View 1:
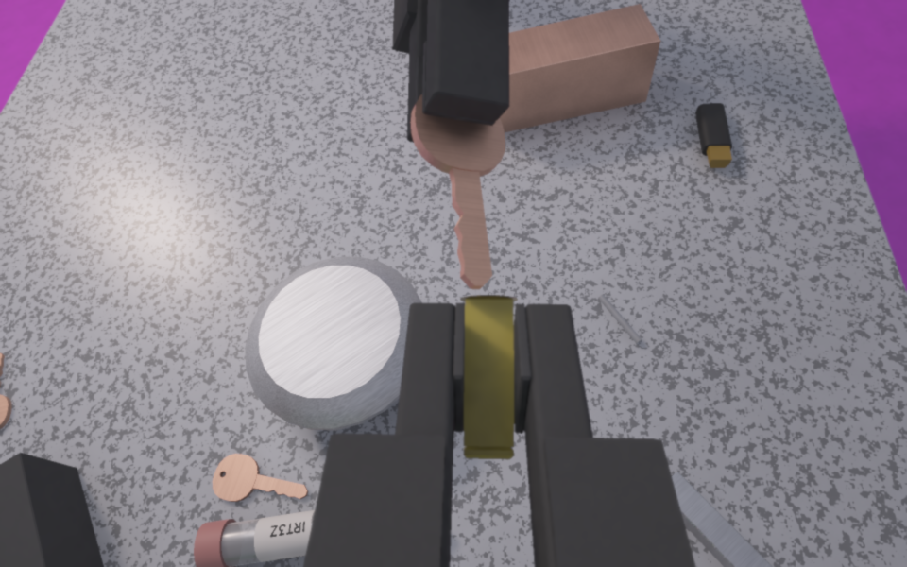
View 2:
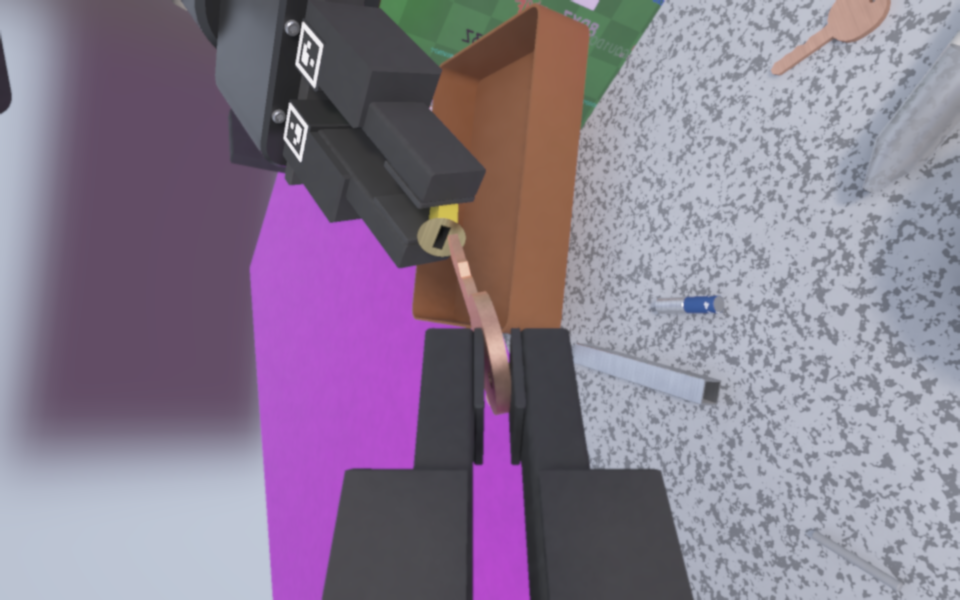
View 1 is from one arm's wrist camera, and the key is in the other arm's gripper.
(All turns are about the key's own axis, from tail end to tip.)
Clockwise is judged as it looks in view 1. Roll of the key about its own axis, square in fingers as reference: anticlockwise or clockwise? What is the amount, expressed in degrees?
Clockwise, 4°
